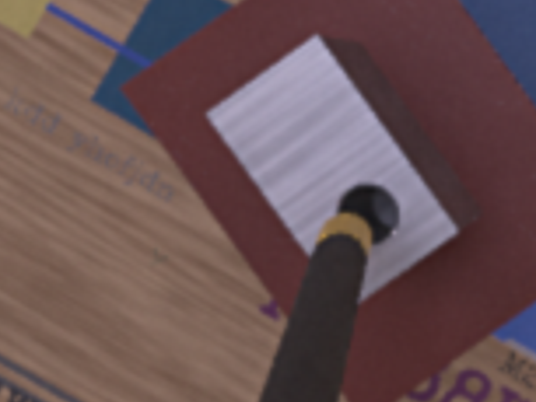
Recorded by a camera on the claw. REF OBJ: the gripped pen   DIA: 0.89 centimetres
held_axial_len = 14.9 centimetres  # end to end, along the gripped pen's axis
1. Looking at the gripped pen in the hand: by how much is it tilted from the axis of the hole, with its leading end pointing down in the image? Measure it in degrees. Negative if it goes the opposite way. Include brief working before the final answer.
Leading end at (345, 237)
50 mm back along its center line: (320, 326)
If it were straight, that would be at (263, 276)
The difference has a component of 51.2 px down in the image
At about 7.31 px/mm, that's 51.2 / 7.31 = 7.0 mm
Its rear end leans asin(7.0 / 50) = 8° that way, so its leading end points up in the image
Answer: -8

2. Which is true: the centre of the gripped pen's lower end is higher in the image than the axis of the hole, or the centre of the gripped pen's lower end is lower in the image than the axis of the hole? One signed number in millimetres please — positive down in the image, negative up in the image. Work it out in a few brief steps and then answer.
Leading end at (345, 237), hole at (367, 214)
Gap along the axis ≈ 13.4 mm
Pushed straight in, it lands at (362, 229)
Its miss has a component of 14.7 px down in the image
Scale that way ≈ 5.52 px/mm
Offset = 14.7 / 5.52 = 2.7 mm
Answer: +2.7

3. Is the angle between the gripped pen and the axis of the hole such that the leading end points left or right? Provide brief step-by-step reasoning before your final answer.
Leading end at (345, 237)
50 mm back along its center line: (320, 326)
If it were straight, that would be at (263, 276)
The difference has a component of 55.1 px right
At about 7.36 px/mm, that's 55.1 / 7.36 = 7.5 mm
Its rear end leans asin(7.5 / 50) = 9° that way, so its leading end points left
Answer: Left

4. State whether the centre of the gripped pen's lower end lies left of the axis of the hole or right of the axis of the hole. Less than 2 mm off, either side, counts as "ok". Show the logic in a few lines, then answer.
Leading end at (345, 237), hole at (367, 214)
Gap along the axis ≈ 13.4 mm
Pushed straight in, it lands at (362, 229)
Its miss has a component of 5.2 px left
Scale that way ≈ 5.55 px/mm
Offset = 5.2 / 5.55 = 0.9 mm
Answer: ok

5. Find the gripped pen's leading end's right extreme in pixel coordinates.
(366, 236)

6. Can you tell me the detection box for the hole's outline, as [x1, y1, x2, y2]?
[337, 184, 397, 245]

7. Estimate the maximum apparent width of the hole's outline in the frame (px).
61

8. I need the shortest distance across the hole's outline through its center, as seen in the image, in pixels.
60

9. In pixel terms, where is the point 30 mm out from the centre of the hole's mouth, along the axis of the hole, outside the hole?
(328, 231)

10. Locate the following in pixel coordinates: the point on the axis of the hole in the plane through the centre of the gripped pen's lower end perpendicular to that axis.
(351, 221)

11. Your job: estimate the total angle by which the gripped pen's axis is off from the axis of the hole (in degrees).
12
